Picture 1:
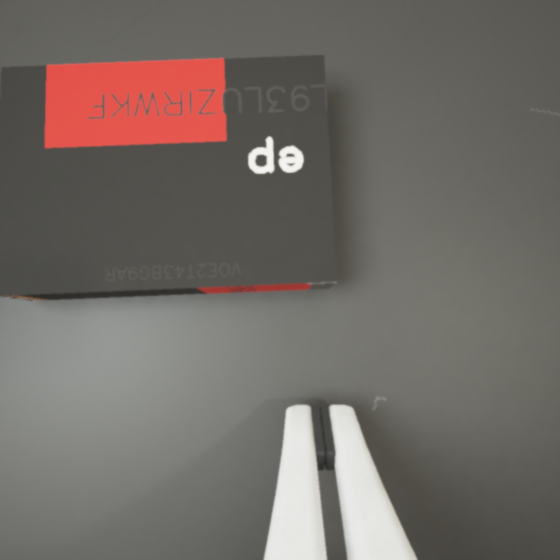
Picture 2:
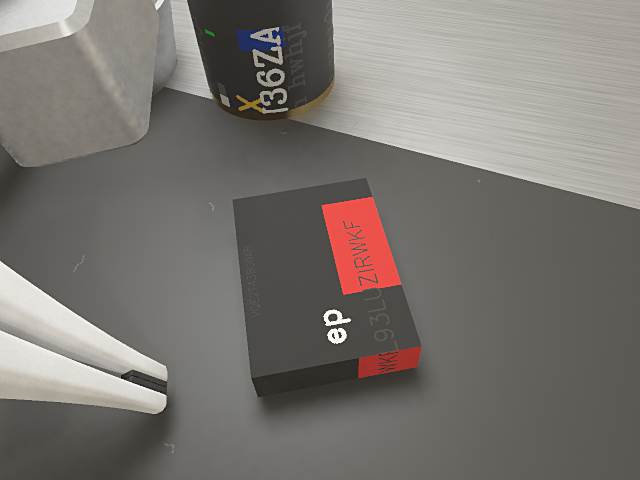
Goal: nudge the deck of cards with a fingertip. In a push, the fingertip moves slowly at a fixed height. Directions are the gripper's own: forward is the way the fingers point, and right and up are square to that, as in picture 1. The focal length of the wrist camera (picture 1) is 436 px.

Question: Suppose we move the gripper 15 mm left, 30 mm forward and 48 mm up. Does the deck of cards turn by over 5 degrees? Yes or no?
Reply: Yes

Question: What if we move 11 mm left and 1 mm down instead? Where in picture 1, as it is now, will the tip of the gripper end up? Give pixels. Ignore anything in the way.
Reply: (275, 416)
